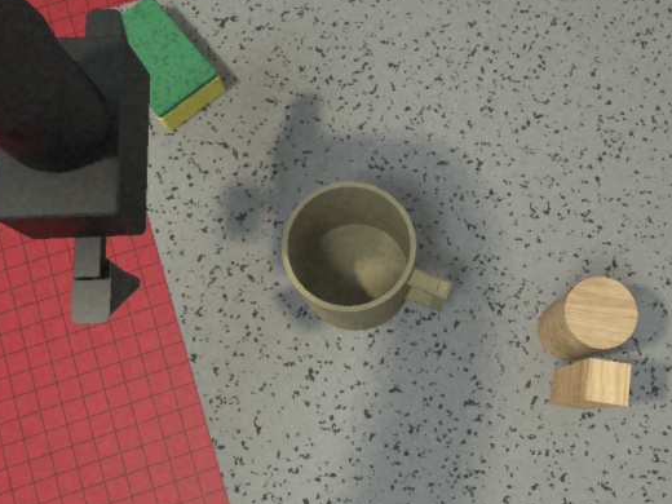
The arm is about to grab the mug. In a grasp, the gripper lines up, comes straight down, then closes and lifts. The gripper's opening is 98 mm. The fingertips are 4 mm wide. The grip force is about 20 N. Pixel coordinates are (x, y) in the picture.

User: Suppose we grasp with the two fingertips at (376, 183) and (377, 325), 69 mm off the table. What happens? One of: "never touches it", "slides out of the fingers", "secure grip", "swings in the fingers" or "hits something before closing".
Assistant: secure grip
